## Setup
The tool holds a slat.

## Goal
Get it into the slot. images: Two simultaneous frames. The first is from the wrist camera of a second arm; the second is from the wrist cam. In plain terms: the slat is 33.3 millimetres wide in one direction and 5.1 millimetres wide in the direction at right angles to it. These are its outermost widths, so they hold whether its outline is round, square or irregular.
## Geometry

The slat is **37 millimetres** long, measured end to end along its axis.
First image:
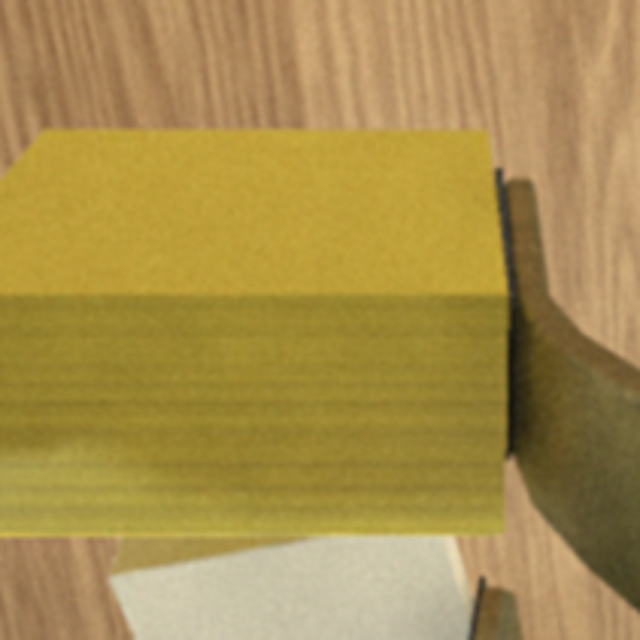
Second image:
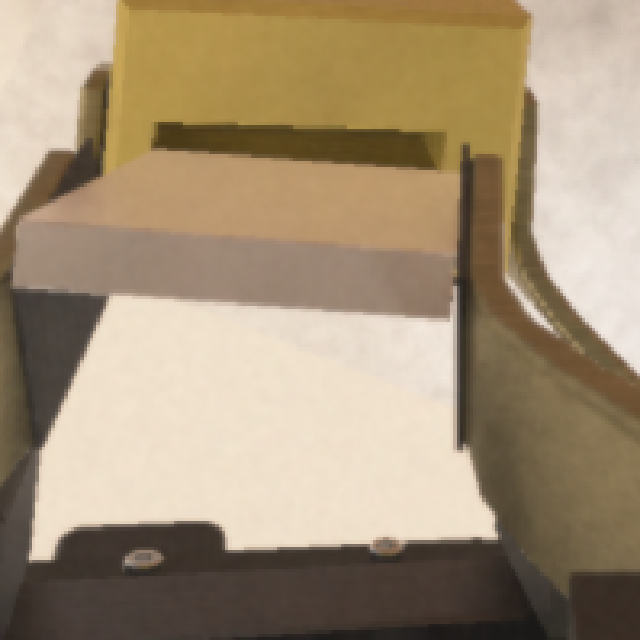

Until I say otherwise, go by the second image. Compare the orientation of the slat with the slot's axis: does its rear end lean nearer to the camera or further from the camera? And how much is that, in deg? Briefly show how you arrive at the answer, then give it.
Leading end at (307, 185)
30 mm back along its center line: (252, 248)
If it were straight, that would be at (329, 311)
The difference has a component of 72.8 px nearer to the camera
At about 11.62 px/mm, that's 72.8 / 11.62 = 6.3 mm
Its rear end leans asin(6.3 / 30) = 12° that way, so its leading end points further from the camera
Answer: 12° nearer

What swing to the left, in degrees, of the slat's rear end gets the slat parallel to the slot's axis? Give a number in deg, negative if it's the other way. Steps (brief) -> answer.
Leading end at (307, 185)
30 mm back along its center line: (252, 248)
If it were straight, that would be at (329, 311)
The difference has a component of 65.5 px to the left
At about 12.52 px/mm, that's 65.5 / 12.52 = 5.2 mm
Its rear end leans asin(5.2 / 30) = 10° that way, so its leading end points to the right
Answer: -10

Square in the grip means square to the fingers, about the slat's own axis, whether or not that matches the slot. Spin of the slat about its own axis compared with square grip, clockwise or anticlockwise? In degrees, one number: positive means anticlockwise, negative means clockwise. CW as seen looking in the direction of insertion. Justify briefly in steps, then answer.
Across its leading end, its midline runs from (152, 173) to (463, 197)
Square in the fingers, that would run from (151, 183) to (463, 186)
So it's rolled about 4° clockwise
Answer: -4

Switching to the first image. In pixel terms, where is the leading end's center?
(273, 524)

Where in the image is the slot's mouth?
(270, 418)

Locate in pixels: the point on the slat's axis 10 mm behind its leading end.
(300, 595)

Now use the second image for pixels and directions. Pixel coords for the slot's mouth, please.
(301, 150)

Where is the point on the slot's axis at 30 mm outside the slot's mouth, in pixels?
(319, 253)

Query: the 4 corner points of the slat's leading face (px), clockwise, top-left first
(154, 149), (464, 173), (461, 221), (149, 197)

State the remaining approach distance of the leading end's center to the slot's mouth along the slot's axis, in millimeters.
11.8 mm

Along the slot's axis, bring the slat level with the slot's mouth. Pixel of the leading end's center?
(301, 150)

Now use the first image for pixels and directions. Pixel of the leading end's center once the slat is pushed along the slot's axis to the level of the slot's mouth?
(270, 418)
